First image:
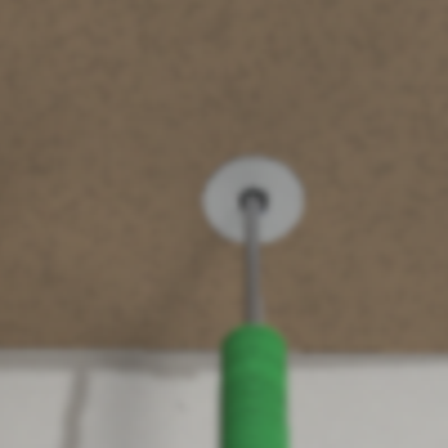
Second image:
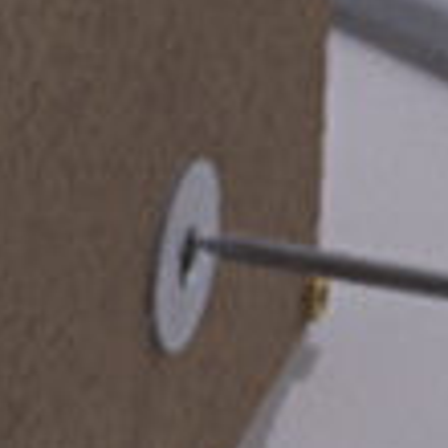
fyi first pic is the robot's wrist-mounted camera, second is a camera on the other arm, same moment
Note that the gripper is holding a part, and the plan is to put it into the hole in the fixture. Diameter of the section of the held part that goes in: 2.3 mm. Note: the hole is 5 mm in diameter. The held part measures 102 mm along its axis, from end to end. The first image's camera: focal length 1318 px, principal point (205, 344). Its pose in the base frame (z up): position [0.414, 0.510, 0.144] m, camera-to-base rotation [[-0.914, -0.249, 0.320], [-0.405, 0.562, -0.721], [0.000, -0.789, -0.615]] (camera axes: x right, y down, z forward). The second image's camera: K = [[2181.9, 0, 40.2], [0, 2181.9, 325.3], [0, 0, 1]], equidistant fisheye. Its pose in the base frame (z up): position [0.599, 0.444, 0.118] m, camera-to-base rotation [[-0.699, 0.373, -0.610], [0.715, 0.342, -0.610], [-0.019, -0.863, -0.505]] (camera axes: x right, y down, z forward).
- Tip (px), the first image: (252, 194)
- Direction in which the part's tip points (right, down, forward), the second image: [-0.93, -0.17, 0.33]
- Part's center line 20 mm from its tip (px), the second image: (430, 283)
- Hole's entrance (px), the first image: (253, 201)
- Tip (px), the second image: (190, 241)
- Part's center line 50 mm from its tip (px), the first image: (253, 397)
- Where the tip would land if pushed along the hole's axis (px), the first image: (252, 193)
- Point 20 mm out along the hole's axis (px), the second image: (428, 298)
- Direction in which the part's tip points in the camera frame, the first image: [0.02, -0.61, 0.79]
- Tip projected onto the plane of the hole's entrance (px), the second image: (188, 241)
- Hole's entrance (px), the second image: (189, 256)
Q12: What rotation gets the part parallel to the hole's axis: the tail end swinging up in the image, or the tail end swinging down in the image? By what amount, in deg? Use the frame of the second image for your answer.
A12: 0°
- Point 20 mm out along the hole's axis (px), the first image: (254, 273)
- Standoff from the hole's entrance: 0.2 mm
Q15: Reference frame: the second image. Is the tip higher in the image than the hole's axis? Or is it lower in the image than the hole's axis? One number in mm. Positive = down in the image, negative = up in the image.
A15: -1.2
